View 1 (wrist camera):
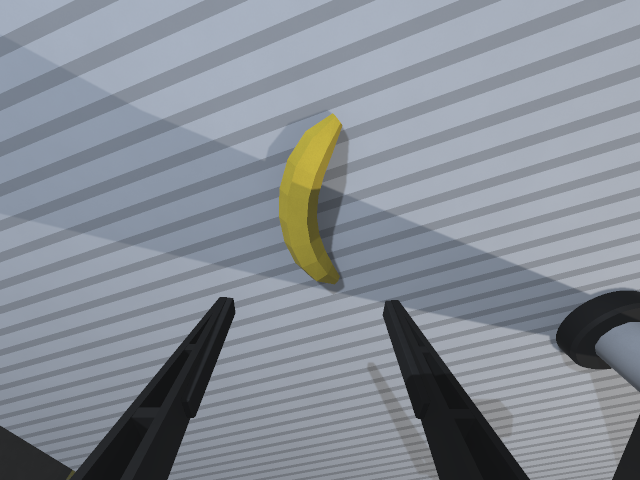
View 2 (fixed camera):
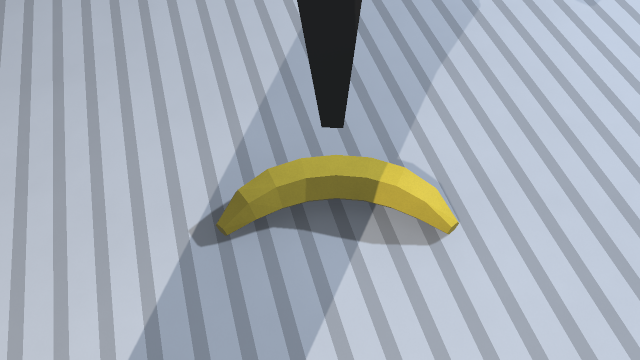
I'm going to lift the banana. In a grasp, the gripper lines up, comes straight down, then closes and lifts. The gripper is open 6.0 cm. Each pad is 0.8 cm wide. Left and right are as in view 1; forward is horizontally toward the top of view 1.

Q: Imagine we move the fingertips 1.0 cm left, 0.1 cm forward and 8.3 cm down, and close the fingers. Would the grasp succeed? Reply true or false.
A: false

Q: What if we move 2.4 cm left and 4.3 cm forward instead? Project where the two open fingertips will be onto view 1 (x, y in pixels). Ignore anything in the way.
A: (139, 202) and (325, 207)

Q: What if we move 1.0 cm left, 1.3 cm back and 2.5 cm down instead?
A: (232, 290) and (350, 292)

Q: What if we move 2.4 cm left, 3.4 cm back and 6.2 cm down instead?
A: (232, 281) and (321, 283)

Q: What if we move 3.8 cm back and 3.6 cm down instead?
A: (261, 312) and (362, 314)

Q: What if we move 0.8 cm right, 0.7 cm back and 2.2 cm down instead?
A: (265, 284) and (386, 287)

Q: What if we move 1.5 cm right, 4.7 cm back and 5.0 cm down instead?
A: (289, 308) and (380, 310)

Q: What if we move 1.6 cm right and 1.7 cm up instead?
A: (267, 337) and (439, 340)

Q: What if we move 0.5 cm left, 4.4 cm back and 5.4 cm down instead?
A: (259, 300) and (349, 302)
